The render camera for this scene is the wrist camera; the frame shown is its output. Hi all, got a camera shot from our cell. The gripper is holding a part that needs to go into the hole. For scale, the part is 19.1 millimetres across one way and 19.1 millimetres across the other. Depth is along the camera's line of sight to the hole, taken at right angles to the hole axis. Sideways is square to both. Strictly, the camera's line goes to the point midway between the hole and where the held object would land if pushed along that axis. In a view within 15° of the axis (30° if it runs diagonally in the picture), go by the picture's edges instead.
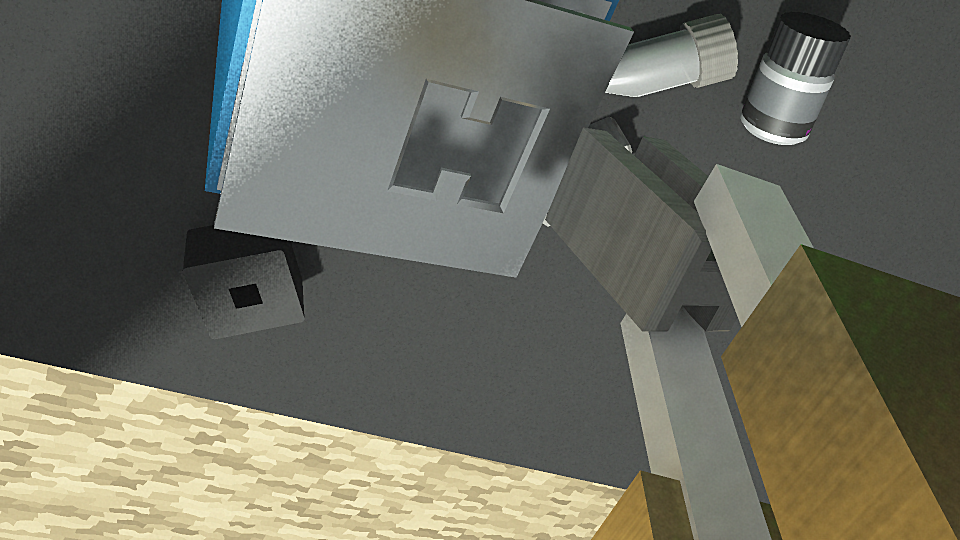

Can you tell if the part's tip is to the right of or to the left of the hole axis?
right

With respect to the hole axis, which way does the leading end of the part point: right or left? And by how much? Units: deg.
13° left

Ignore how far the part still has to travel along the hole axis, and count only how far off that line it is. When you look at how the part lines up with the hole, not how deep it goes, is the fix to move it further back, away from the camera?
No
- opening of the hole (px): (467, 150)
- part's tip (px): (601, 176)
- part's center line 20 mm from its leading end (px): (660, 233)
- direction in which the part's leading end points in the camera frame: [-0.41, -0.57, 0.72]
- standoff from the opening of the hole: 3.9 mm
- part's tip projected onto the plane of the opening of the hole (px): (595, 165)
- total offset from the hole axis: 25.5 mm
